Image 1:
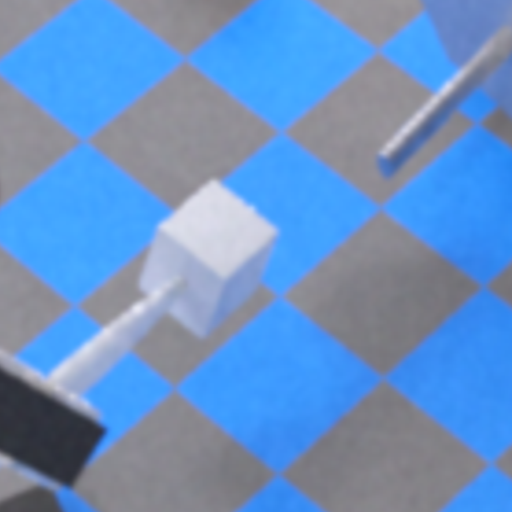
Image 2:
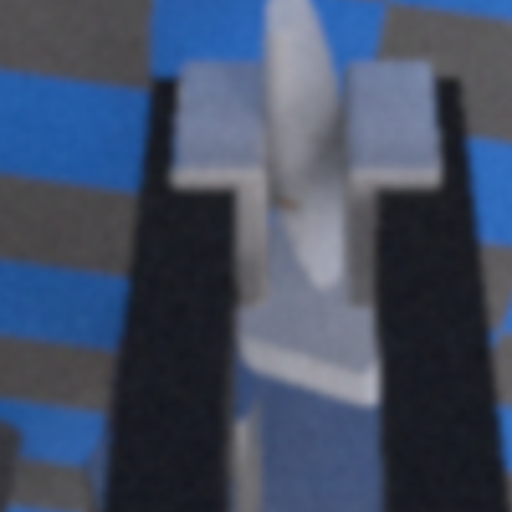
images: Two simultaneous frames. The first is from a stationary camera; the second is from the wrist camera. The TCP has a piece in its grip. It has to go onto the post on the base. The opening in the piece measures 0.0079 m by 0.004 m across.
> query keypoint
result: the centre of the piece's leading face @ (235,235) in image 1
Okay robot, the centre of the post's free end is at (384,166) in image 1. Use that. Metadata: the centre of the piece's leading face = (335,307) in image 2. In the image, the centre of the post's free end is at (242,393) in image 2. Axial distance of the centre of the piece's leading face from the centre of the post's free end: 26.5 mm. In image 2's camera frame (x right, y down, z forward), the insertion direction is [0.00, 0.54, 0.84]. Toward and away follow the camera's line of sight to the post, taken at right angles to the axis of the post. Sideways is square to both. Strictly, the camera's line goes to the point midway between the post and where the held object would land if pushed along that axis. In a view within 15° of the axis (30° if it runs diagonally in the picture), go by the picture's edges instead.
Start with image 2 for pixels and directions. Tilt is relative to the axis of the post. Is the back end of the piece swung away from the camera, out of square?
No
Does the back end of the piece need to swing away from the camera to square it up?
Yes
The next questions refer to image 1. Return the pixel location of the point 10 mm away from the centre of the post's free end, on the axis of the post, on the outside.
(347,204)
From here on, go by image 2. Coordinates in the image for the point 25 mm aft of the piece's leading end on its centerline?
(323,238)
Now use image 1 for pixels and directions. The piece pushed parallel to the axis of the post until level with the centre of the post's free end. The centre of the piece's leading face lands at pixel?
(335,134)
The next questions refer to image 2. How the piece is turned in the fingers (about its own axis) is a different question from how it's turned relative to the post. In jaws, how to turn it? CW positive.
-19°
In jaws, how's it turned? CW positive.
+19°
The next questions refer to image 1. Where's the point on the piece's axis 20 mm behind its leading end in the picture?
(159,302)
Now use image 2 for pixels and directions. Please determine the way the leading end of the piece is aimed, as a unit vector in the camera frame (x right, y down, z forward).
[0.06, 0.38, 0.92]
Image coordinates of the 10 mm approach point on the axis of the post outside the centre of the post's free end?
(239,359)
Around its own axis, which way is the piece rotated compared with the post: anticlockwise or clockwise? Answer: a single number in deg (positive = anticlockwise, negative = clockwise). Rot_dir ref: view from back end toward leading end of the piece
-13
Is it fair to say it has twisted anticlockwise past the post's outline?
No
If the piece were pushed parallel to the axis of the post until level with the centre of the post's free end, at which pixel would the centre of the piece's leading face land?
(333,404)
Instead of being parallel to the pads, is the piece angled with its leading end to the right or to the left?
right
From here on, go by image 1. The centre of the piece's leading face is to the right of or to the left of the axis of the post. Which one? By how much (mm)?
10.0 mm left
